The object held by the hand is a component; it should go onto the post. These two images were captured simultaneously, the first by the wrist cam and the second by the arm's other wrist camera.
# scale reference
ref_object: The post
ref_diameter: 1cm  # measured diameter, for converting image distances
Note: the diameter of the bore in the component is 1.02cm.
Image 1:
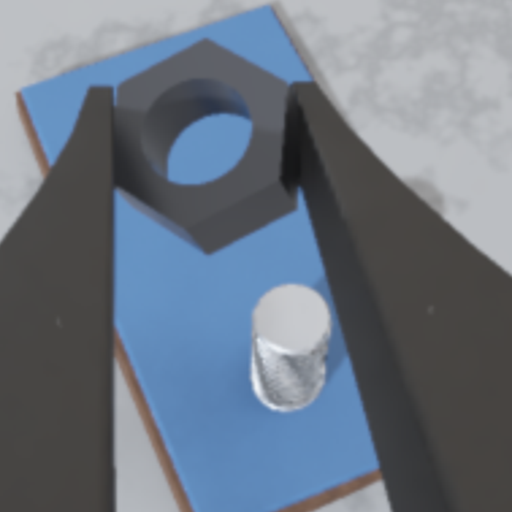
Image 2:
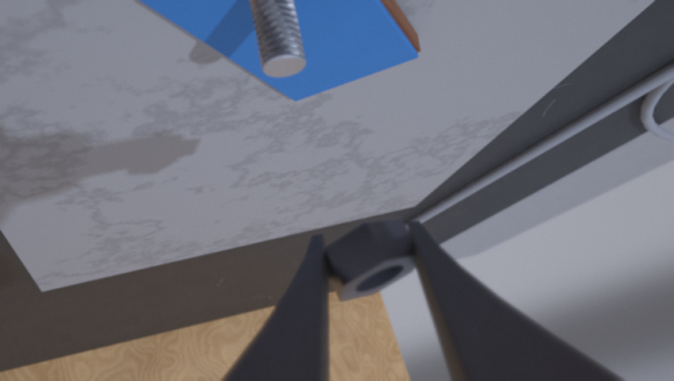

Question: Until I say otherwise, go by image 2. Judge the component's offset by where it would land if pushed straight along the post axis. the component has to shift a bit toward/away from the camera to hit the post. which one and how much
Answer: away, 3 mm
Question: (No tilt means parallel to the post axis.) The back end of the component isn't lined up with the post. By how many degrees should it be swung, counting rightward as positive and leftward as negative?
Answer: -14°
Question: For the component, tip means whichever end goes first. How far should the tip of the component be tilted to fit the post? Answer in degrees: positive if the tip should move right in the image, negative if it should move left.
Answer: +14°
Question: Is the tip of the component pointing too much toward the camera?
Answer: No
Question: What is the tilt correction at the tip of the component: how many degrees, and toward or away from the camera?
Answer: 11° toward the camera
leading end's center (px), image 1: (219, 163)
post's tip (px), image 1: (292, 317)
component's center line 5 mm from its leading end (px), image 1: (205, 144)
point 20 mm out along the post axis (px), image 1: (298, 238)
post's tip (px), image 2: (284, 67)
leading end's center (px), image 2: (360, 240)
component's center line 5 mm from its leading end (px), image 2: (371, 262)
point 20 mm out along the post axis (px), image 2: (300, 153)
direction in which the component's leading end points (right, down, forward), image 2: [-0.41, -0.82, 0.41]
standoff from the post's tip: 41 mm
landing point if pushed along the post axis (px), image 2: (321, 53)
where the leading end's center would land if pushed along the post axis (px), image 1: (224, 344)
